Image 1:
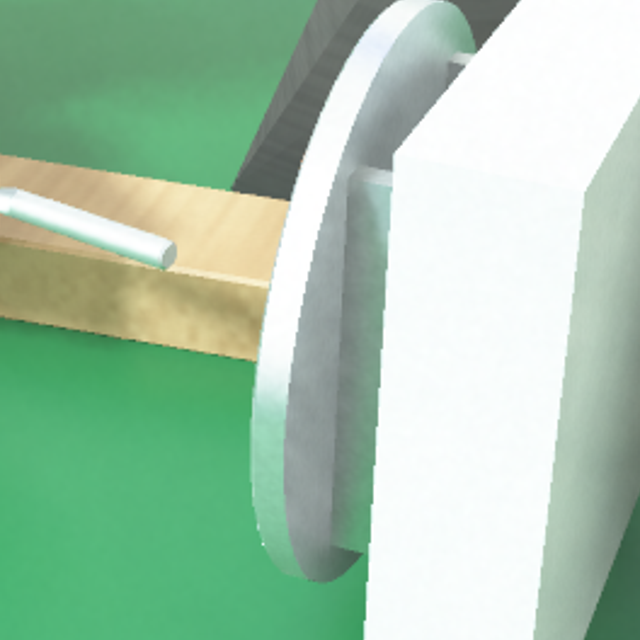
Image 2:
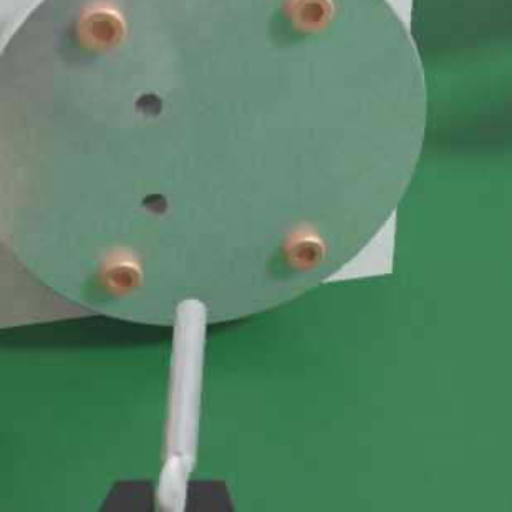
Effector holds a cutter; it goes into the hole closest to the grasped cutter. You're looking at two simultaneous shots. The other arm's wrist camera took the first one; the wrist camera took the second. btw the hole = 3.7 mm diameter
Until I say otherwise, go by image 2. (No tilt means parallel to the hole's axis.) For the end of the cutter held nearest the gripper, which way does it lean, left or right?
left
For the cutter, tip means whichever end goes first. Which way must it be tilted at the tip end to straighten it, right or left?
left
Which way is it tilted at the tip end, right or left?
right
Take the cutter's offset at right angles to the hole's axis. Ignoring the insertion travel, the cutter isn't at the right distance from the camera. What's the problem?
It's too close to the camera.
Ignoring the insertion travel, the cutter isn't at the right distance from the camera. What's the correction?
Move it farther from the camera.
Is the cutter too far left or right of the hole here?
right
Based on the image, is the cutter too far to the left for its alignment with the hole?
No
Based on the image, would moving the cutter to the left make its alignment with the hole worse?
No
